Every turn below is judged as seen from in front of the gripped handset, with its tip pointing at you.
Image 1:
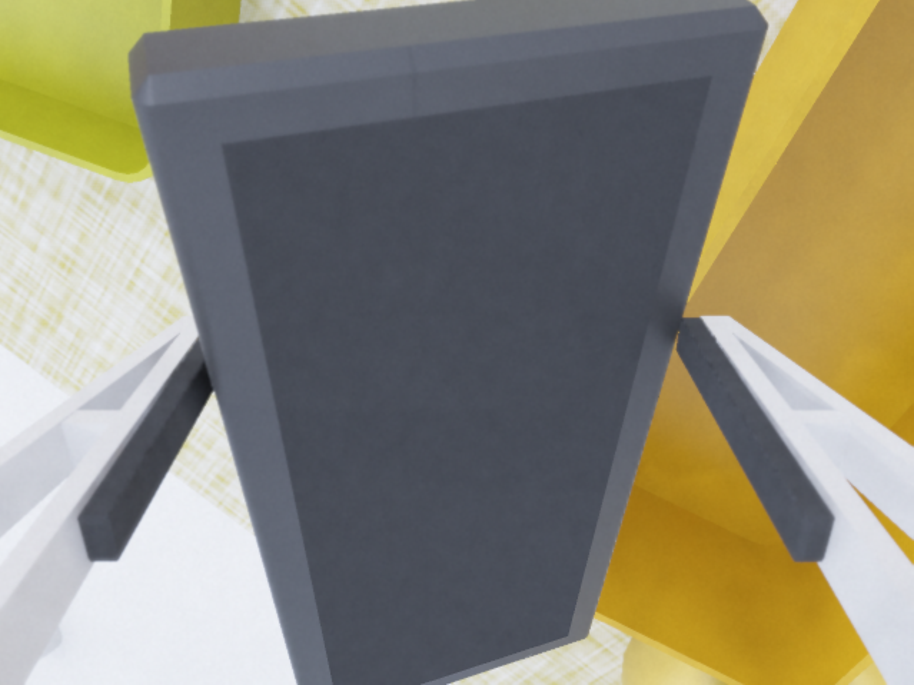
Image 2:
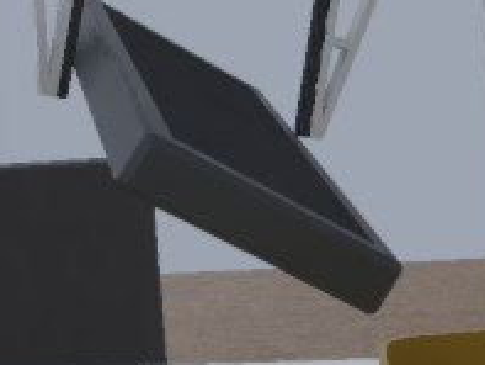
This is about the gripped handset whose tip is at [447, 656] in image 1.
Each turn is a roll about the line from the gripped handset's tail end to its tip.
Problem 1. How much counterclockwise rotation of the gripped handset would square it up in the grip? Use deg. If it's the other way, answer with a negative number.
19

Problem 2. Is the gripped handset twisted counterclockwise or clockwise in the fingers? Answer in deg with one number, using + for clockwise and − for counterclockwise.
19
